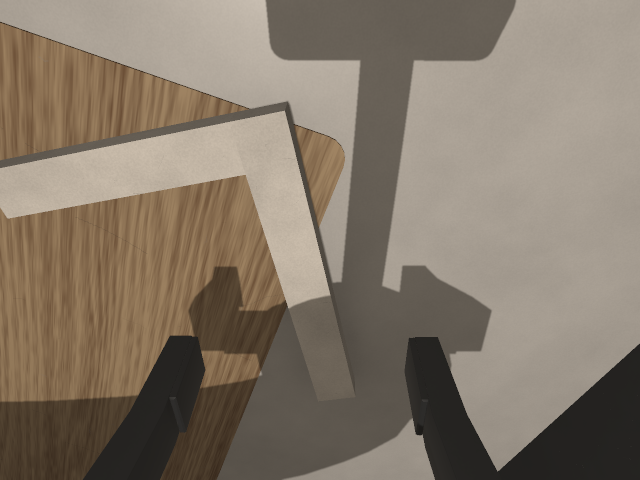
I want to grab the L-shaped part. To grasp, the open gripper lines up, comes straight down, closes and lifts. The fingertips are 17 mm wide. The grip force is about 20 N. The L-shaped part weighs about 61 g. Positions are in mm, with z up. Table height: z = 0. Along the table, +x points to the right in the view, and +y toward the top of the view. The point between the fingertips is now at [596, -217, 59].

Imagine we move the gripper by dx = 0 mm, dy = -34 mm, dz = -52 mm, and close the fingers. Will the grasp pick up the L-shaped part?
Yes

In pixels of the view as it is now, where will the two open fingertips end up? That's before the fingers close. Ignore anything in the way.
[238, 321] and [382, 321]

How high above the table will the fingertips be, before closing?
7 mm
